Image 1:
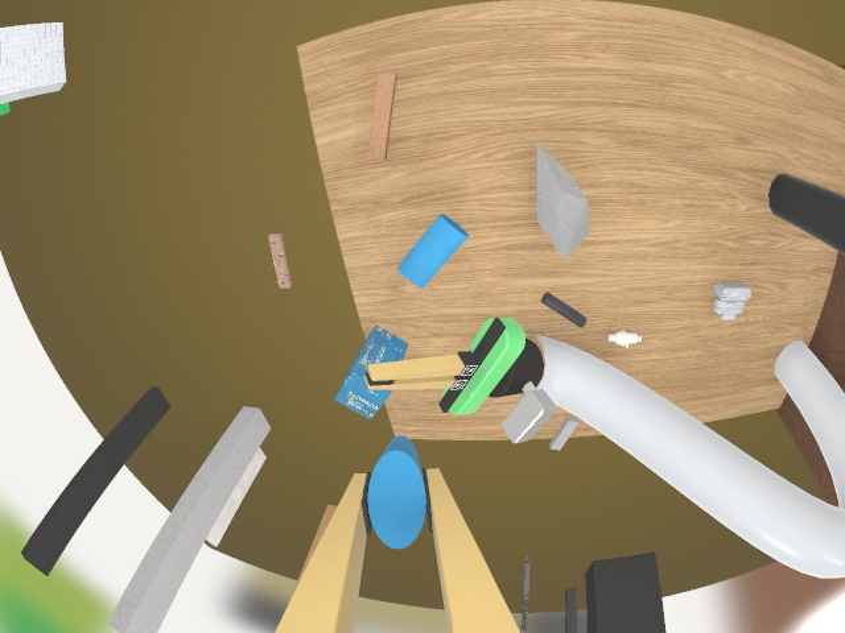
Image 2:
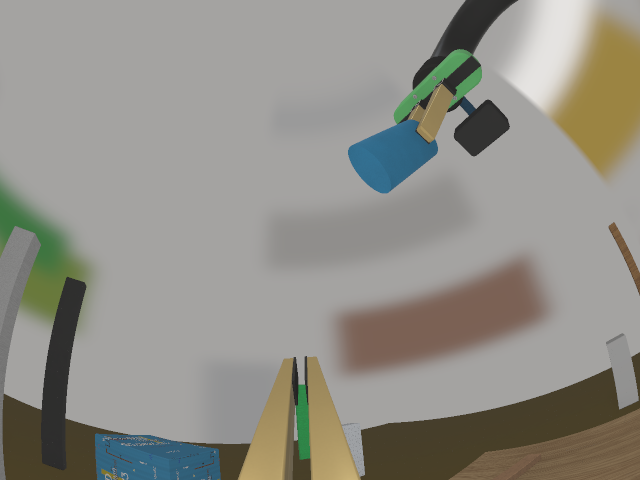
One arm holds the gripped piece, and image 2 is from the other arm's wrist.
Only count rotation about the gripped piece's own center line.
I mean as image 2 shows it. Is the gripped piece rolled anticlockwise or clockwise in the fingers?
Anticlockwise
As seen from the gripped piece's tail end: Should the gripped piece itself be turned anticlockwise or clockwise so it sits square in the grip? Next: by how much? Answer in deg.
Anticlockwise, 4.1°
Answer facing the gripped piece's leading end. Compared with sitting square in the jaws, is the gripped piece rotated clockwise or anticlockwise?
Anticlockwise
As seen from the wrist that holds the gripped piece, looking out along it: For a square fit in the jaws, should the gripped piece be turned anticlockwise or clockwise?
Anticlockwise
